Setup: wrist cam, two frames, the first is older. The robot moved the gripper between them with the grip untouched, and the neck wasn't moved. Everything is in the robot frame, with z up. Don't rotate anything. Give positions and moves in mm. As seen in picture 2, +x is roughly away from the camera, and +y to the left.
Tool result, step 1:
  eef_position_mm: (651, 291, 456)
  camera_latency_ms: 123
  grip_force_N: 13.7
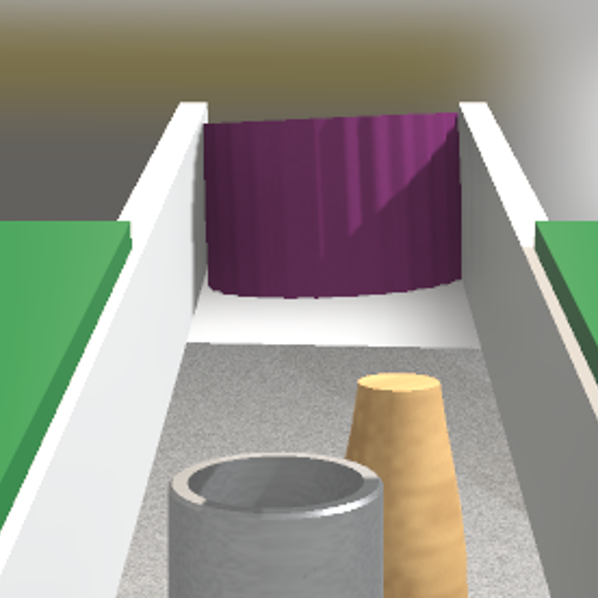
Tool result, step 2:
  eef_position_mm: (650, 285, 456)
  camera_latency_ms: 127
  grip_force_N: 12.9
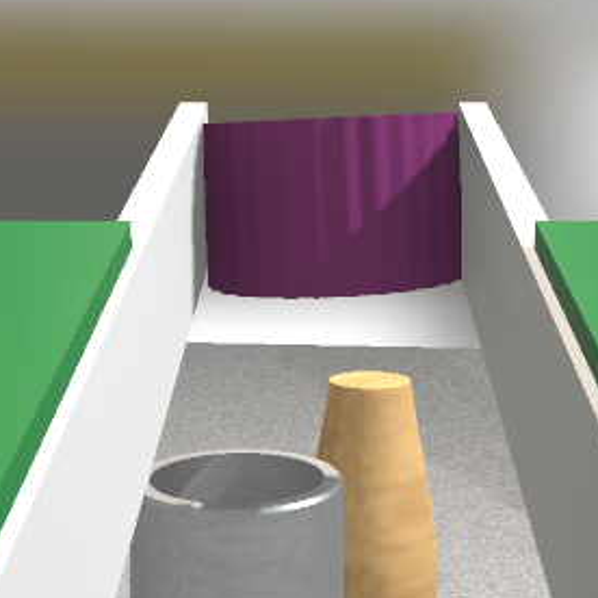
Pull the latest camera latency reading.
127 ms
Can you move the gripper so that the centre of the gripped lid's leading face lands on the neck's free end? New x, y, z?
(646, 298, 430)
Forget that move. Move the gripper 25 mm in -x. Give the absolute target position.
(625, 285, 456)
